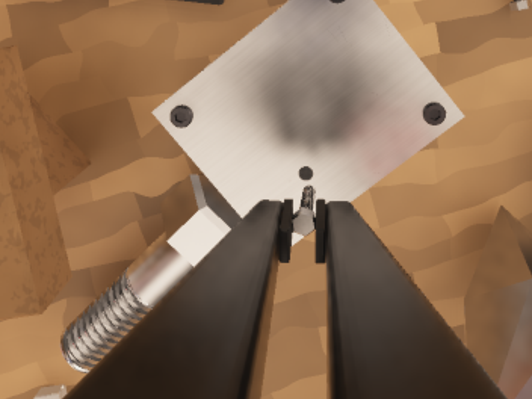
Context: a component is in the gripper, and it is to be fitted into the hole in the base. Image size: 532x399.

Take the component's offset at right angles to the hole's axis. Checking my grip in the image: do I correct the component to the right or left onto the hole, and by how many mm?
Left, 1 mm

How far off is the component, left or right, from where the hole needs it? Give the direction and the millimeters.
1 mm right

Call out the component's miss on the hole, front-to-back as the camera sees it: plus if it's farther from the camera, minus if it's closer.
-1 mm

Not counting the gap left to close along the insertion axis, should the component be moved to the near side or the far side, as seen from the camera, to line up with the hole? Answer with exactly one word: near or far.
far

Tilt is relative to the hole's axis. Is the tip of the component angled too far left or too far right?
Too far right

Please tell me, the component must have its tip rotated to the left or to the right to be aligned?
To the left.

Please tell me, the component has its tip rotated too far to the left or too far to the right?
Too far to the right.
